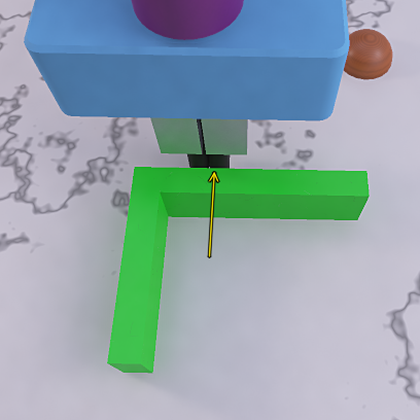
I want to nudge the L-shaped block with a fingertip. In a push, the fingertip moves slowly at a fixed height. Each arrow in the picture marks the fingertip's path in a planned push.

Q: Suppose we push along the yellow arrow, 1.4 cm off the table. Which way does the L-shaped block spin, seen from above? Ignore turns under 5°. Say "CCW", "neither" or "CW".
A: neither
